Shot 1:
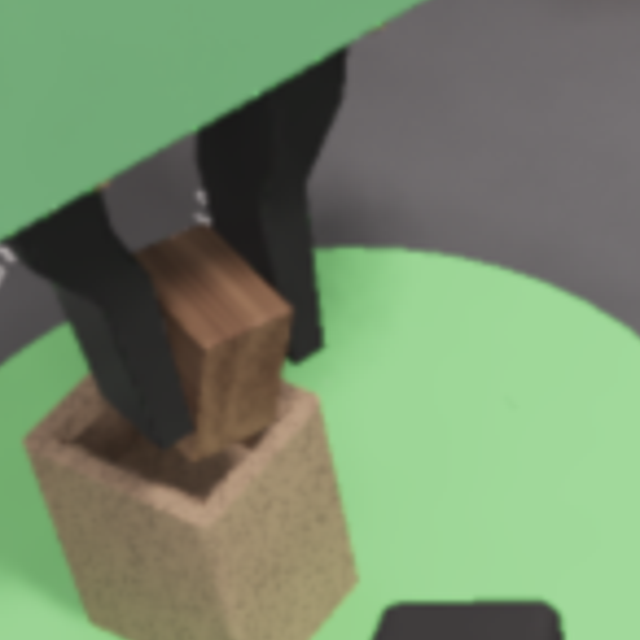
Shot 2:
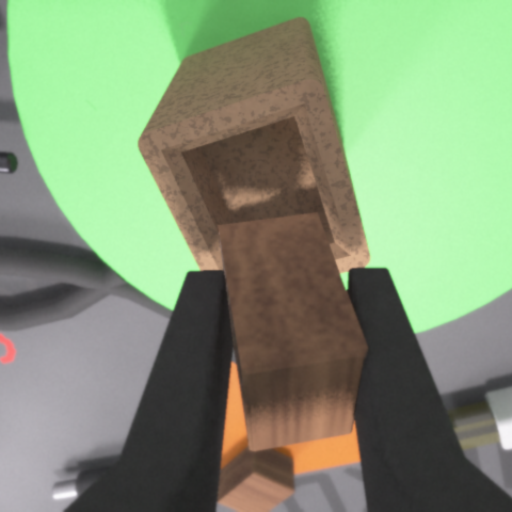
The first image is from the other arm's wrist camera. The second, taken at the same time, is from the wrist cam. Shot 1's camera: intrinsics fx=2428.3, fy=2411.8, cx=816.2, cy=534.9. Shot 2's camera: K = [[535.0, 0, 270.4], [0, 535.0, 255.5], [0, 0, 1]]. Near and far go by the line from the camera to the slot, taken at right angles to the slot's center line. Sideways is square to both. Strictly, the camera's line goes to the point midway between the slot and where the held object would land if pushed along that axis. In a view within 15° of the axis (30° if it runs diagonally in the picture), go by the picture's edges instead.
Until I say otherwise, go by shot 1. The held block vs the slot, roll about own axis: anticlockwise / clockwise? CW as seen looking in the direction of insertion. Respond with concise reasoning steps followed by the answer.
Across its leading end, its midline runs from (153, 419) to (230, 383)
Matched to the slot, that would run from (163, 427) to (220, 375)
So it's rolled about 17° clockwise
Answer: clockwise

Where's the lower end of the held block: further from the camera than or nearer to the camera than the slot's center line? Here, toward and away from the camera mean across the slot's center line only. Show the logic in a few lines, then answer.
Shot 1: leading end at (192, 401), slot at (172, 420)
Shot 2: leading end at (268, 264), slot at (261, 206)
Let g be the gap along the axis, d the offset away from shot 1's camera, and s the offset to the right in shot 1
s ≈ 3.0 mm
In shot 1 it looks 1.7 mm out along the axis: 0.69 g + 0.72 d = 1.7
In shot 2 it looks 7.7 mm out along the axis: 0.49 g - 0.82 d + 0.29 s = 7.7
Solving: g = 6.9 mm, d = -4.2 mm
Answer: nearer

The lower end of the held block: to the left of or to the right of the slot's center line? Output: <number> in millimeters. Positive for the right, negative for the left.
3.0

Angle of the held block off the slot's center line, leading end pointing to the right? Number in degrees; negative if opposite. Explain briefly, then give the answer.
Leading end at (192, 401)
20 mm back along its center line: (205, 290)
If it were straight, that would be at (160, 287)
The difference has a component of 41.7 px to the right
At about 8.72 px/mm, that's 41.7 / 8.72 = 4.8 mm
Its rear end leans asin(4.8 / 20) = 14° that way, so its leading end points to the left
Answer: -14

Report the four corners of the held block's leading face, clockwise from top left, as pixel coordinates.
(115, 378), (192, 343), (269, 424), (193, 461)

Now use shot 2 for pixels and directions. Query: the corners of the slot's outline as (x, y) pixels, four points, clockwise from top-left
(178, 157), (294, 121), (336, 249), (234, 276)

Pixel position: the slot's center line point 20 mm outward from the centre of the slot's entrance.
(256, 297)

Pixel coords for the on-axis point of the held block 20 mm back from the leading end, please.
(301, 394)

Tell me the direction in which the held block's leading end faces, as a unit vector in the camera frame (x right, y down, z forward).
[-0.18, -0.69, 0.70]

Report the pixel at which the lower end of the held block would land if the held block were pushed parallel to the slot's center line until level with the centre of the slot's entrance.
(269, 236)

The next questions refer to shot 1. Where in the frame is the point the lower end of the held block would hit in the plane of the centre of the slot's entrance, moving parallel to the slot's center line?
(202, 437)
